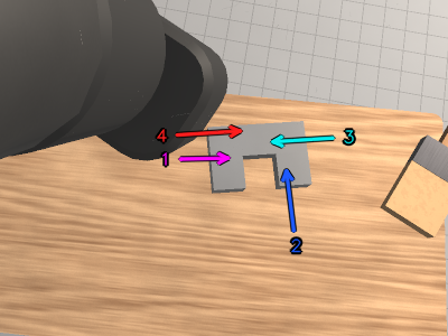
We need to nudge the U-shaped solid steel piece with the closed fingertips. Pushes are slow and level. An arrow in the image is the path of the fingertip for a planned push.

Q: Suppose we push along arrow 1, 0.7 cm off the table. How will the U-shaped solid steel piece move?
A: It slides along with almost no turn.

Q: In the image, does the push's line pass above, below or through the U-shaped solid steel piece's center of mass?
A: Through it

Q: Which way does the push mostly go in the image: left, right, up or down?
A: right

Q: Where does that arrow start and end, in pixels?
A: From (180, 159) to (227, 158)
